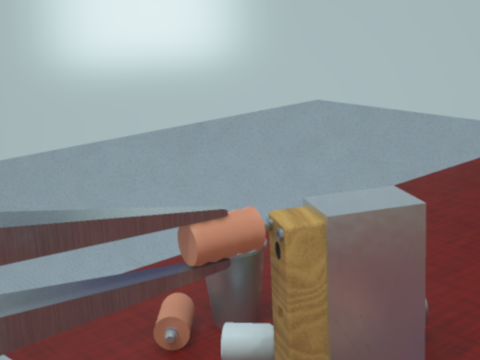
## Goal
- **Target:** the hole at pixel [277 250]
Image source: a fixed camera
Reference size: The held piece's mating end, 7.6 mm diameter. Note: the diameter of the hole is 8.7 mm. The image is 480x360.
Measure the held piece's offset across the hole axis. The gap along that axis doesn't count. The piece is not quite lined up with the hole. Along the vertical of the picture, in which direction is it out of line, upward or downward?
Upward
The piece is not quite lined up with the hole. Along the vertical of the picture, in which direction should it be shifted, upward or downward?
Downward
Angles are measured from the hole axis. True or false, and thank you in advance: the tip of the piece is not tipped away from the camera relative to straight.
False
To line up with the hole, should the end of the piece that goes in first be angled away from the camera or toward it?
toward
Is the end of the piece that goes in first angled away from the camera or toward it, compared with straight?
away
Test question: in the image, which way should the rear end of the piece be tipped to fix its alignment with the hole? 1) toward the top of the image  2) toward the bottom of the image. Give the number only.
1
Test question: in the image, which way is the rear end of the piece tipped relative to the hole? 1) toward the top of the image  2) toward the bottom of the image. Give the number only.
2
